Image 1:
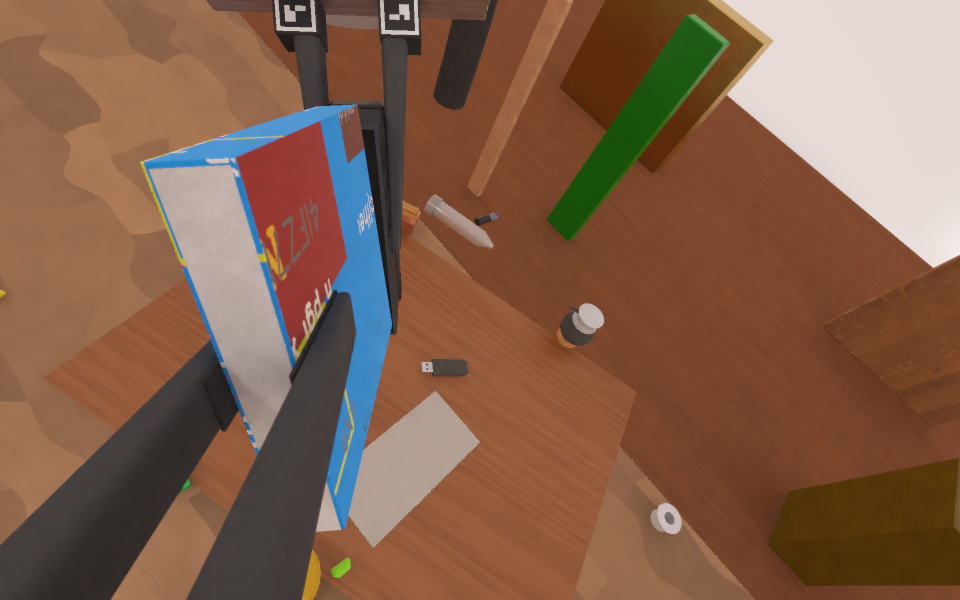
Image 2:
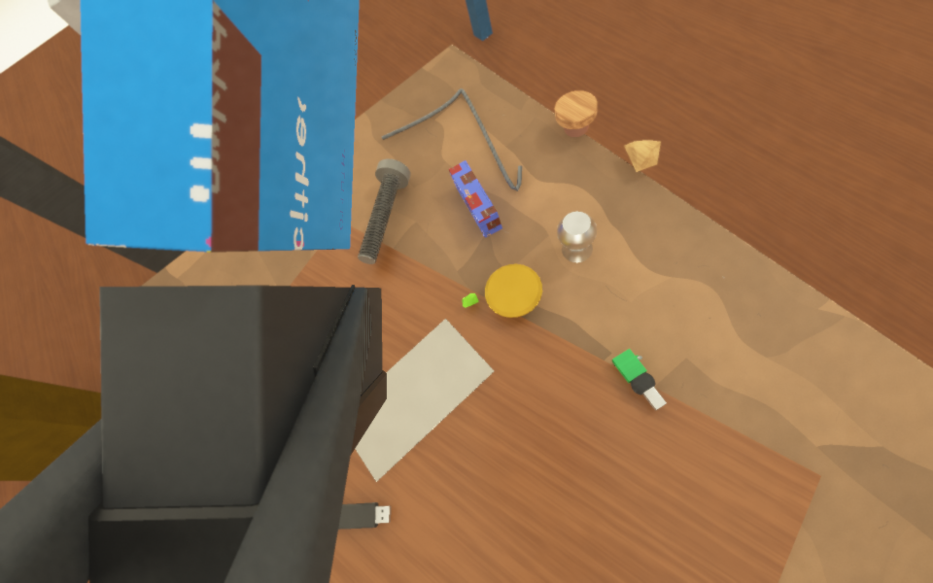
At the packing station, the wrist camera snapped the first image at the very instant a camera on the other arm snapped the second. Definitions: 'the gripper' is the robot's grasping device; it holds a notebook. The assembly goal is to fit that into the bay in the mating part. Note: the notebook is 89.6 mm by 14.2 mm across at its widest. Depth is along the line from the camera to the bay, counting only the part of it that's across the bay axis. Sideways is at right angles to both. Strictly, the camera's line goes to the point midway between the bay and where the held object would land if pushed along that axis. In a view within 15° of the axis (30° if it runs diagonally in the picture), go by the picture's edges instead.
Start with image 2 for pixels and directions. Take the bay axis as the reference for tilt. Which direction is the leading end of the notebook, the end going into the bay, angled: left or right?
left

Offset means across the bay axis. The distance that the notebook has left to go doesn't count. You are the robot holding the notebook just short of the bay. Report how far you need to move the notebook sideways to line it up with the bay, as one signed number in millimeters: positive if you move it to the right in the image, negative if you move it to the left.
+5 mm

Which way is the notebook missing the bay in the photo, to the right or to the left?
It's missing it to the left.

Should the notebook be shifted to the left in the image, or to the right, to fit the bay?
It should be shifted to the right.

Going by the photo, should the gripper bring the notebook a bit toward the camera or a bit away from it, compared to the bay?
A bit away from the camera, 11 mm.

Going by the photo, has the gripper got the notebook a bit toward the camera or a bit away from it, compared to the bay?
A bit toward the camera, 11 mm.

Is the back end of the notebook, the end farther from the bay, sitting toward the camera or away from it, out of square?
Toward the camera
